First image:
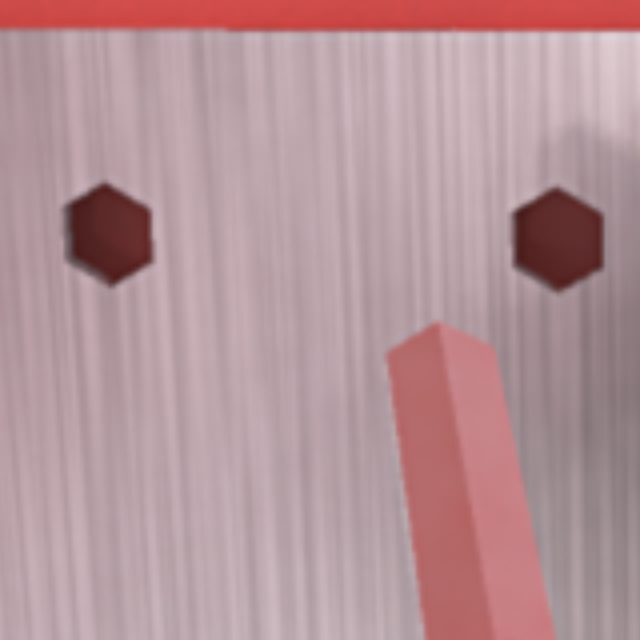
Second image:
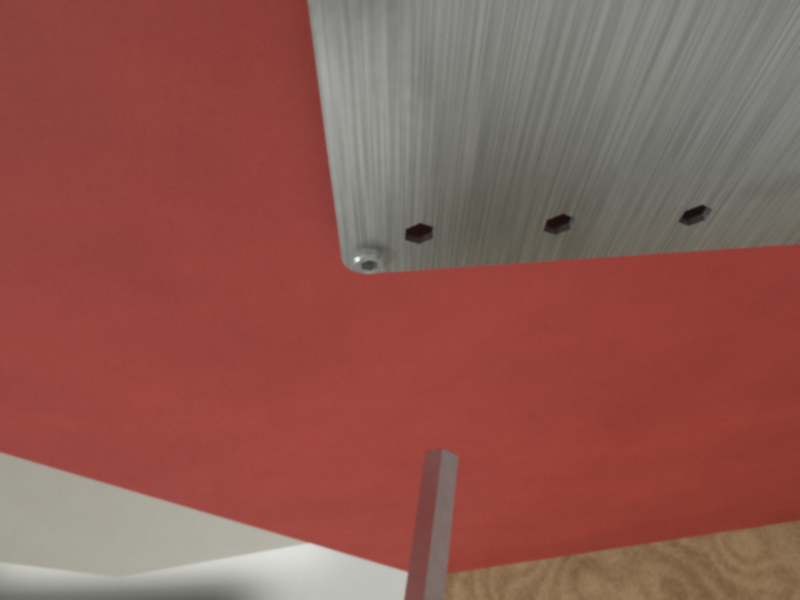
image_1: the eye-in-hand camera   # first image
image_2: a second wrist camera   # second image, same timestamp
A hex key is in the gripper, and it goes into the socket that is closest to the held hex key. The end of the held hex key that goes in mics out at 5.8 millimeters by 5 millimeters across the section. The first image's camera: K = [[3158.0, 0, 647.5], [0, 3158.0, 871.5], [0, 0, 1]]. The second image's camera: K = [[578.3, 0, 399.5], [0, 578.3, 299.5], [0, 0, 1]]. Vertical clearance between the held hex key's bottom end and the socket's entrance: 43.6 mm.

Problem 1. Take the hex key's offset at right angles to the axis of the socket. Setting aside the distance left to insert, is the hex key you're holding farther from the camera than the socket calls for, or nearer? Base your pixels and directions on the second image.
Farther
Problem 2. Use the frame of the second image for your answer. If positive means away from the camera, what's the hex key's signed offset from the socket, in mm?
+1 mm
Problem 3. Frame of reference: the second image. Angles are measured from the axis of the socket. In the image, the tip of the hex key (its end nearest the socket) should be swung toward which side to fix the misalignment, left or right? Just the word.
left
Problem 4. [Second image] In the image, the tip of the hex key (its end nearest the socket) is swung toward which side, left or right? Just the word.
right
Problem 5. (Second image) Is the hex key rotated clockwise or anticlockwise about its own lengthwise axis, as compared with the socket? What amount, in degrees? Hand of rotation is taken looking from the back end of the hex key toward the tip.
0°
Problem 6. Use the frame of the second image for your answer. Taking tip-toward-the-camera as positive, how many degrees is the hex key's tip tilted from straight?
-14 degrees
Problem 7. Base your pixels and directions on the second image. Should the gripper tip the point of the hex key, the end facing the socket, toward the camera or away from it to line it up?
Toward the camera
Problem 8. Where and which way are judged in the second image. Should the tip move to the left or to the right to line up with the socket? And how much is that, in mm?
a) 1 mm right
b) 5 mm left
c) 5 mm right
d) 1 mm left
a
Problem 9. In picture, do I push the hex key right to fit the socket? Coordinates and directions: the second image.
Yes
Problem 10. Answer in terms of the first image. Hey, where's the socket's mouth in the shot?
(557, 240)
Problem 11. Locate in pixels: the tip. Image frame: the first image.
(440, 375)
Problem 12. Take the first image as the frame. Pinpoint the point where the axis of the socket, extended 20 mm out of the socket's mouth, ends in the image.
(500, 302)
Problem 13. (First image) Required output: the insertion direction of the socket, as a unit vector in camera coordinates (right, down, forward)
[0.13, -0.35, 0.93]
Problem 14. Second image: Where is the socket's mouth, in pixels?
(419, 233)
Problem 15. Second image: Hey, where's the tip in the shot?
(441, 456)
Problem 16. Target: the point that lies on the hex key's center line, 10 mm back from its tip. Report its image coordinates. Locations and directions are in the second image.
(433, 518)
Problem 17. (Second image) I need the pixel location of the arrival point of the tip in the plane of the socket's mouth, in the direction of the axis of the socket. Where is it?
(413, 237)
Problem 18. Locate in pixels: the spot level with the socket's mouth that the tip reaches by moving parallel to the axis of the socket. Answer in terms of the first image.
(577, 224)
